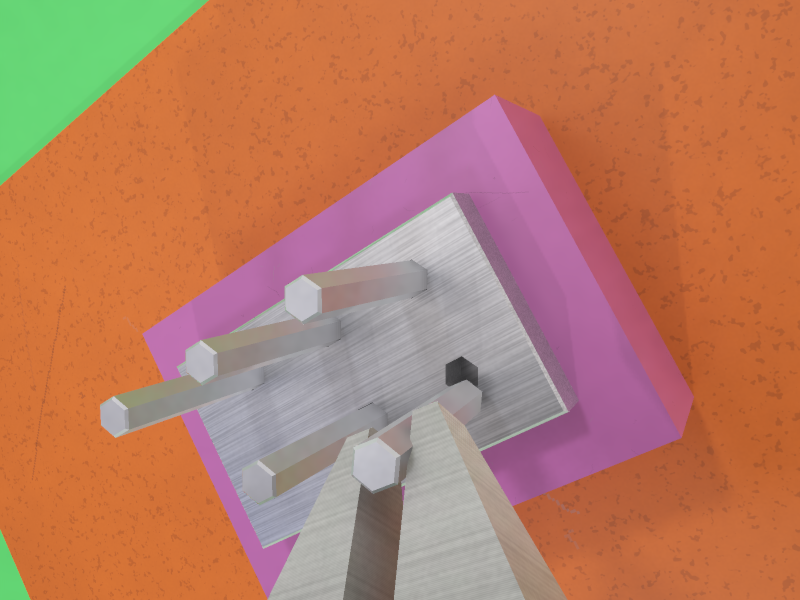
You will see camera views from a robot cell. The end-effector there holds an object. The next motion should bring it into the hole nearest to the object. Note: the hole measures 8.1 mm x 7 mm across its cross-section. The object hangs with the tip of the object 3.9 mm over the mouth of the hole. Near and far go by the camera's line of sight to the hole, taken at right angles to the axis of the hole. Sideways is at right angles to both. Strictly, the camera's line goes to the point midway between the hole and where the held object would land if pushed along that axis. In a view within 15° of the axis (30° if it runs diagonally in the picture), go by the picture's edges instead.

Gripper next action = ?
Swing the object's rear end 7° away from the camera, pivoting on its tip. Turn it 4° counterclockwise, as seen from its rear end. Shift the object 4 mm up in the image. Then push it straight in.
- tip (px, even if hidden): (465, 398)
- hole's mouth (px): (461, 375)
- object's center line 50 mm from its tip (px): (377, 464)
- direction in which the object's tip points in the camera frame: [0.31, -0.06, 0.95]
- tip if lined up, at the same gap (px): (454, 379)
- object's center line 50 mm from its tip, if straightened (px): (340, 478)
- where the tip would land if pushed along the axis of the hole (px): (471, 394)
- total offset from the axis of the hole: 4 mm
